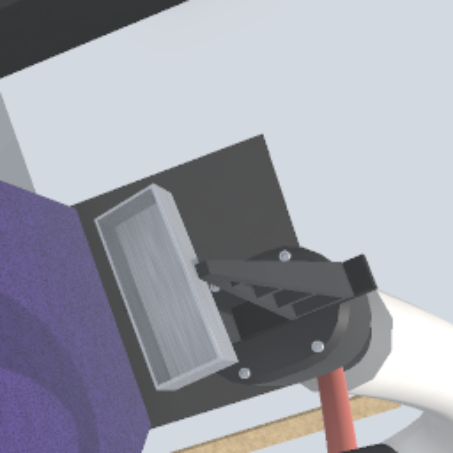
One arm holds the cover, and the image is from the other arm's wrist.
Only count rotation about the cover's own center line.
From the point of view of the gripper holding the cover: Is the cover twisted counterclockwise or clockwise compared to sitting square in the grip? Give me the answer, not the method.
clockwise
